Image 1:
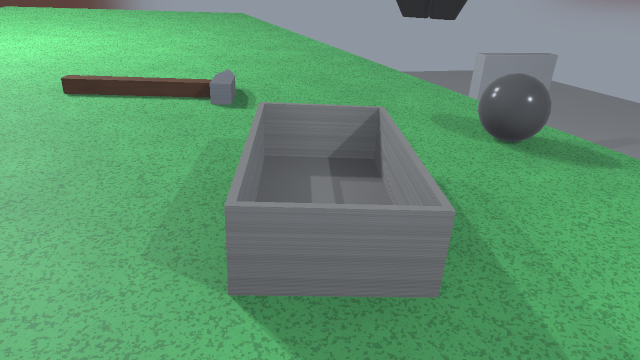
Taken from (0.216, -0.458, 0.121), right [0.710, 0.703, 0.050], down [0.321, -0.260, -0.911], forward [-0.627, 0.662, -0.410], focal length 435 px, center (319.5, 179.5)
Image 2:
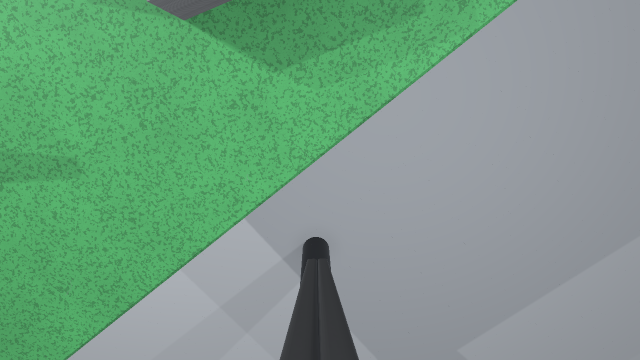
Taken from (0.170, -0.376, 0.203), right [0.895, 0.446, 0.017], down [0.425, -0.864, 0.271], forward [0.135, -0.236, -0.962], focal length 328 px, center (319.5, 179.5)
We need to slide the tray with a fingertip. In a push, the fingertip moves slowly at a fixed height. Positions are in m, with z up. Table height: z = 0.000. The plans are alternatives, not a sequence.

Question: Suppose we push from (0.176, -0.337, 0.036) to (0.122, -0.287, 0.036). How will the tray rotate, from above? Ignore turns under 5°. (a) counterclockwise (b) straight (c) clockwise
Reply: a

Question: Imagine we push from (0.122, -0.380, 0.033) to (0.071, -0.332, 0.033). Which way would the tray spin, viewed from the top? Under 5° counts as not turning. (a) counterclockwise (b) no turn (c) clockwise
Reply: c

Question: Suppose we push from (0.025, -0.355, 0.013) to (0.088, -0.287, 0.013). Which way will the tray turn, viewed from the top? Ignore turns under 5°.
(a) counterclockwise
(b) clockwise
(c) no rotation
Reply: a

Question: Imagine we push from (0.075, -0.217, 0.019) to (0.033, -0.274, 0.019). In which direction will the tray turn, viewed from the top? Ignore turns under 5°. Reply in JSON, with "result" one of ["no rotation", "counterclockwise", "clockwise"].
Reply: {"result": "counterclockwise"}

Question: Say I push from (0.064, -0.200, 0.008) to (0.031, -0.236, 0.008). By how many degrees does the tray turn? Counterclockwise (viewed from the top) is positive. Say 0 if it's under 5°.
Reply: 16

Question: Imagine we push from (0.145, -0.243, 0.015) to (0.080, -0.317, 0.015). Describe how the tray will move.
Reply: It slides, and turns clockwise by about 30° (seen from above).
